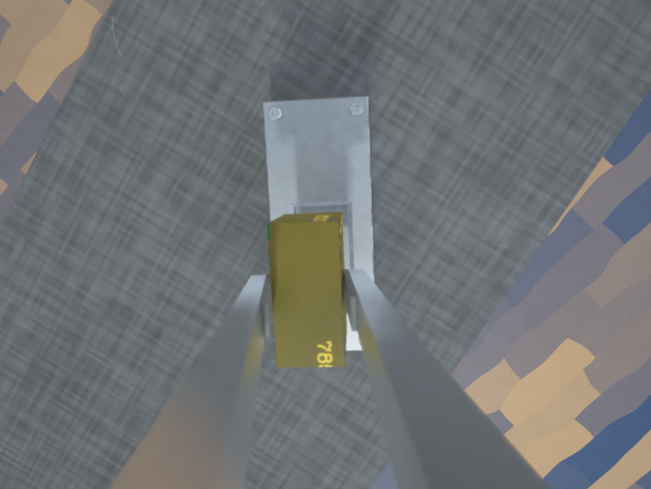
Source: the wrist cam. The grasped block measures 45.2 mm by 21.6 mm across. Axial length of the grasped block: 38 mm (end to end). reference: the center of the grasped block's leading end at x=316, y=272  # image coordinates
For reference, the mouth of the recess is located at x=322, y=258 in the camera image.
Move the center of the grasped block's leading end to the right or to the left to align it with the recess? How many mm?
0.0 mm

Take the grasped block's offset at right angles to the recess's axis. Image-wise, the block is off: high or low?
High

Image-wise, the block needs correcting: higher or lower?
Lower

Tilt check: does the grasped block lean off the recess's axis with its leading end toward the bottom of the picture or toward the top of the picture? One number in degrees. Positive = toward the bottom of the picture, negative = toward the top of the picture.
0
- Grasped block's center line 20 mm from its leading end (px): x=311, y=283
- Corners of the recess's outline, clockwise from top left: x=293, y=207, x=347, y=205, x=351, y=309, x=299, y=310
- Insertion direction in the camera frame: [0.06, -0.14, 0.99]
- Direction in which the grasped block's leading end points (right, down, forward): [0.06, -0.14, 0.99]
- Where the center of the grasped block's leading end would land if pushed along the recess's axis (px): x=322, y=256
